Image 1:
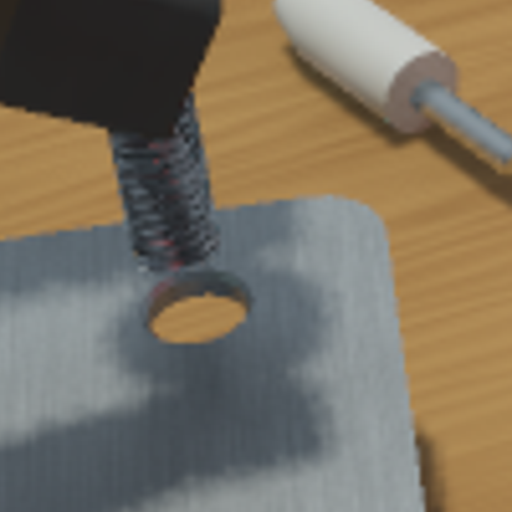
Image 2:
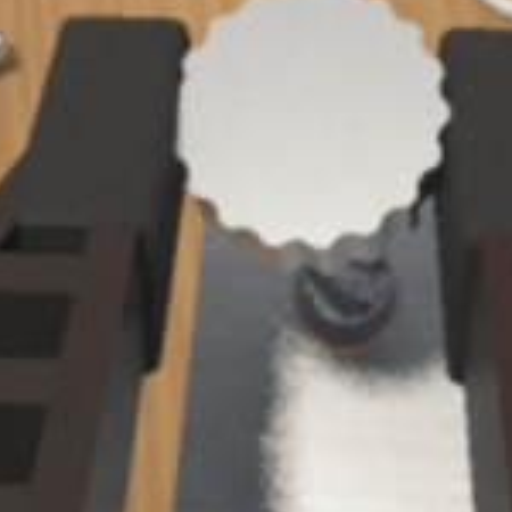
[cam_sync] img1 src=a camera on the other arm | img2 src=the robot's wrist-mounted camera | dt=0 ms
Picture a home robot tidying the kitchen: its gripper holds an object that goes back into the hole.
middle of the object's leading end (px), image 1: (176, 250)
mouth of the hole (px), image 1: (195, 305)
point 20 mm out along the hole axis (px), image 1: (160, 123)
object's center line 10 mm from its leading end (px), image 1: (158, 154)
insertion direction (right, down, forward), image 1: [0.06, 0.66, 0.75]
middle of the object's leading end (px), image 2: (347, 279)
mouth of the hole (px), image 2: (346, 294)
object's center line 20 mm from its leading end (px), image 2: (329, 199)
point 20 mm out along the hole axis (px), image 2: (346, 218)
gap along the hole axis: 6.5 mm
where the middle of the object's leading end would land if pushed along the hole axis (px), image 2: (347, 302)
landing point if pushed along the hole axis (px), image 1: (188, 307)
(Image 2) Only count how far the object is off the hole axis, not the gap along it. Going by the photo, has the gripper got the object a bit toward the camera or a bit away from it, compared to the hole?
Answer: A bit toward the camera, 0.7 mm.
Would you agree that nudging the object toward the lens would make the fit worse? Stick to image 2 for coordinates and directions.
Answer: Yes
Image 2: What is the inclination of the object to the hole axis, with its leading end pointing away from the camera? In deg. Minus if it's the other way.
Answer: 0
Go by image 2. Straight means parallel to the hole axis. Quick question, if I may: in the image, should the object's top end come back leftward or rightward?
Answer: It should come back 4° rightward.
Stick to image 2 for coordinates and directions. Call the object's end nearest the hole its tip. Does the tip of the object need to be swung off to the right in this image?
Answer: No.
